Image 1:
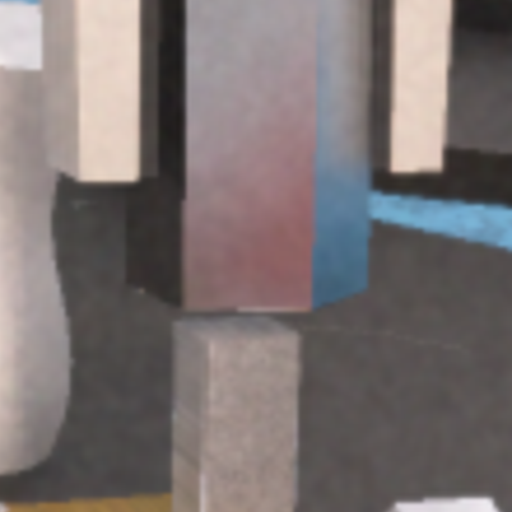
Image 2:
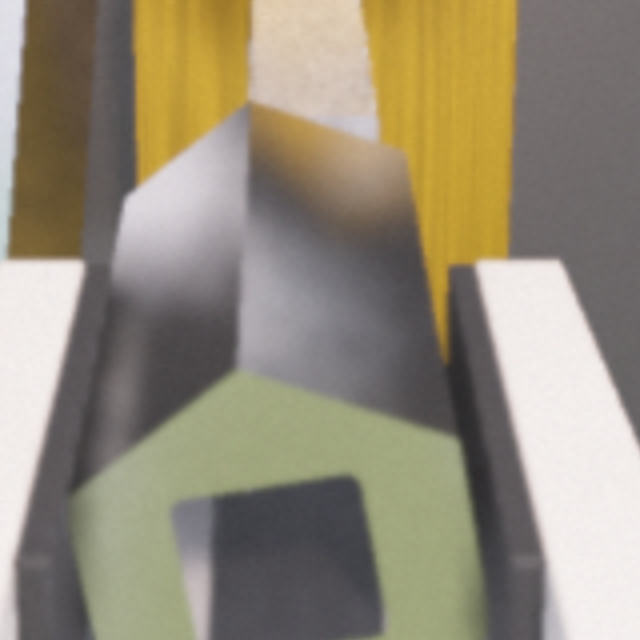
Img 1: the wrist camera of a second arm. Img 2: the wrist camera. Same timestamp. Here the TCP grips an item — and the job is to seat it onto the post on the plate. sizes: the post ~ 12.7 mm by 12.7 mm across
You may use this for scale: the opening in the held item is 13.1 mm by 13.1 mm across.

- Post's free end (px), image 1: (237, 328)
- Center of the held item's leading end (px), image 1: (246, 289)
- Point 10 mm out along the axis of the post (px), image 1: (239, 249)
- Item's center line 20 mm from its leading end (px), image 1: (249, 133)
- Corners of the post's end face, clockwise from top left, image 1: (173, 320), (266, 315), (303, 336), (205, 342)
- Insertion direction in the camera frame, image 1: [0.00, 0.99, 0.15]
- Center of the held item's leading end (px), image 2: (280, 247)
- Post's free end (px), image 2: (312, 176)
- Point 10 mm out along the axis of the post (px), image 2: (314, 225)
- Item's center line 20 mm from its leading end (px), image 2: (280, 364)
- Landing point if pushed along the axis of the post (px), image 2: (280, 228)
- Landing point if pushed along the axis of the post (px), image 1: (245, 317)

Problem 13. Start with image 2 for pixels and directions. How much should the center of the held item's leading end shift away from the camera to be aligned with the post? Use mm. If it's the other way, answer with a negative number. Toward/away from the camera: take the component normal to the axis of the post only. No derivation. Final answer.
-5.5

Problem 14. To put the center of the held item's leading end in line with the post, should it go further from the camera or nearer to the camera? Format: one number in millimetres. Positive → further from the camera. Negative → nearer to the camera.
-5.5

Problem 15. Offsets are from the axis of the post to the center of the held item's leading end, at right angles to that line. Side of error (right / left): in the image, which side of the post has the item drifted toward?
Left

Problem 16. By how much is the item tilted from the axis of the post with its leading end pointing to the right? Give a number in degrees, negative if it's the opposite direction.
0.0

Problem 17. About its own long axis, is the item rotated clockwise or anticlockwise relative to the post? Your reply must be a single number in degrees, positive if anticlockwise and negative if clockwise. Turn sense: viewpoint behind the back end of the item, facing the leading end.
10.3

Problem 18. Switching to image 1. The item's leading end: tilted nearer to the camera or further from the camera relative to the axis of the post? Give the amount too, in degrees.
0.0°

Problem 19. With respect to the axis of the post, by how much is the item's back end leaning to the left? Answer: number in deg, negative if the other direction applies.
0.0
